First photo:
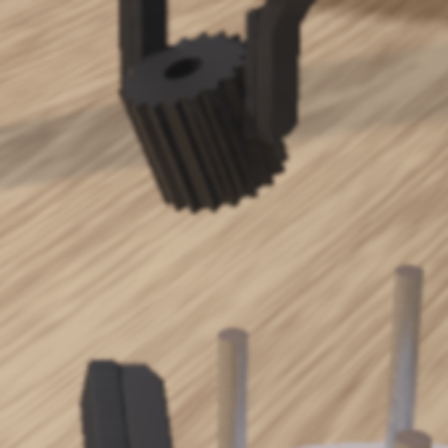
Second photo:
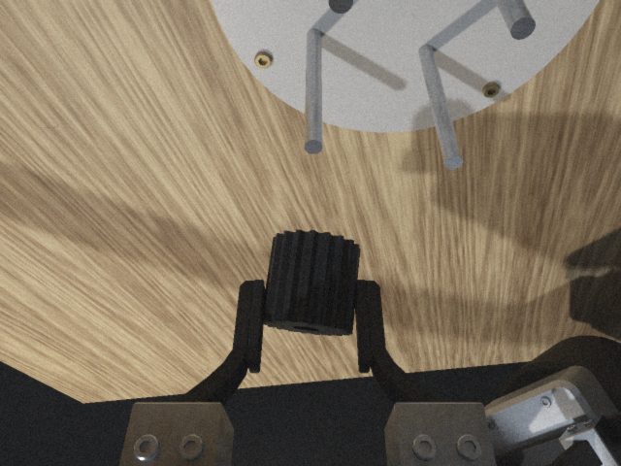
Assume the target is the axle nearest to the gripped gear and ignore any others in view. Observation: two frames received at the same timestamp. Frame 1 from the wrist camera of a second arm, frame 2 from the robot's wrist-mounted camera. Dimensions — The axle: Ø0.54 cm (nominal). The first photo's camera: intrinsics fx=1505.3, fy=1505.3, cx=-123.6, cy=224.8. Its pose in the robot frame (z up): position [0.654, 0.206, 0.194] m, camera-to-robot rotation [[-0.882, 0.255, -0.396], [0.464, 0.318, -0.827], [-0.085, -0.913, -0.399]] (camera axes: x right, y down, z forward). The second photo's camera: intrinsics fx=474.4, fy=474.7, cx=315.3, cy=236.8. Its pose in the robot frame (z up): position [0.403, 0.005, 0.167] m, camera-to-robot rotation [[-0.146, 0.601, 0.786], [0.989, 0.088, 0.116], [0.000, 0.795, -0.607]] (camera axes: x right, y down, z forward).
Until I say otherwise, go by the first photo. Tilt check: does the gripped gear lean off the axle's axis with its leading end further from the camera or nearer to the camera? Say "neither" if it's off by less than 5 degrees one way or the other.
Further

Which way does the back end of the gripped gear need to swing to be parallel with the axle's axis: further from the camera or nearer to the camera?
Further

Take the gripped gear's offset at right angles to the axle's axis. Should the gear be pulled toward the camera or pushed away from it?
pushed

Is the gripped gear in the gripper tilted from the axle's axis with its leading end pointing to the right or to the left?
Right

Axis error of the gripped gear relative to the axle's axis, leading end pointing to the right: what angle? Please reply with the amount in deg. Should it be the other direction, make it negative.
18.0

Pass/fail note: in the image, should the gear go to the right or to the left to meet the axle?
To the right

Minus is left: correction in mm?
2 mm
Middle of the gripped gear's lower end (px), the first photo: (224, 174)
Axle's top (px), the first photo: (233, 334)
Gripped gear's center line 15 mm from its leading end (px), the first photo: (195, 101)
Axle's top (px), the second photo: (313, 147)
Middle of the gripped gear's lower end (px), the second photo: (316, 244)
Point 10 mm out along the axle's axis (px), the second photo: (313, 171)
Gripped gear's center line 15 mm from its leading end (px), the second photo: (309, 302)
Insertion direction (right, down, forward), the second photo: [0.00, -0.79, 0.61]
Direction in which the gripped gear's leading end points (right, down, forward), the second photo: [0.12, -0.95, 0.30]
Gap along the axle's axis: 32 mm
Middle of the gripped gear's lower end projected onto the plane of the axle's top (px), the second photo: (316, 156)
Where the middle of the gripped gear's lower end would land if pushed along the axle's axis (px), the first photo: (222, 343)
